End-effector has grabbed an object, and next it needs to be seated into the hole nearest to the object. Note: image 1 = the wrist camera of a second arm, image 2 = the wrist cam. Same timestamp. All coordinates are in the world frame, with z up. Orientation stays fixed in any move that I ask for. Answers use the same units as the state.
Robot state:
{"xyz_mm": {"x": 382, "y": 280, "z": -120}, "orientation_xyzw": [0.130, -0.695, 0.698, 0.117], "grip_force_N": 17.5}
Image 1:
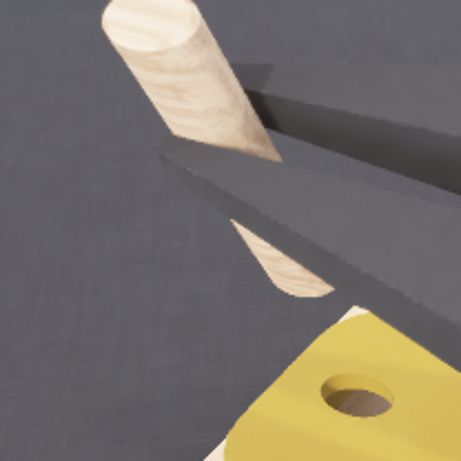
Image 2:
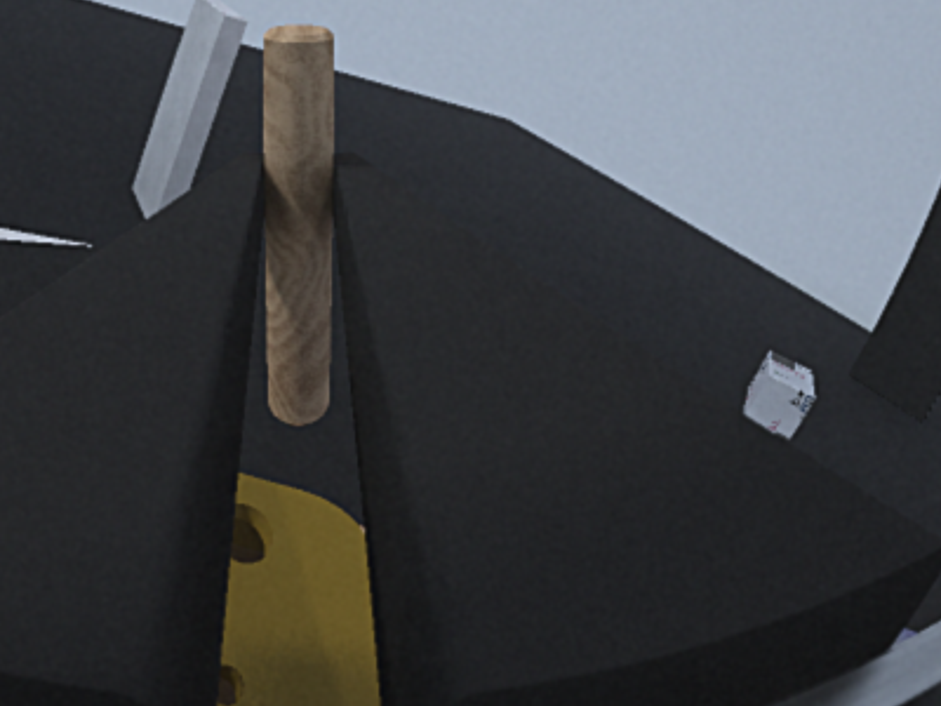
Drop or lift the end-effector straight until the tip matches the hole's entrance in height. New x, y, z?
{"x": 382, "y": 280, "z": -150}
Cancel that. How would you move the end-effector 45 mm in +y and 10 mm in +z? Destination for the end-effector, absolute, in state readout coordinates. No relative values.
{"x": 382, "y": 325, "z": -110}
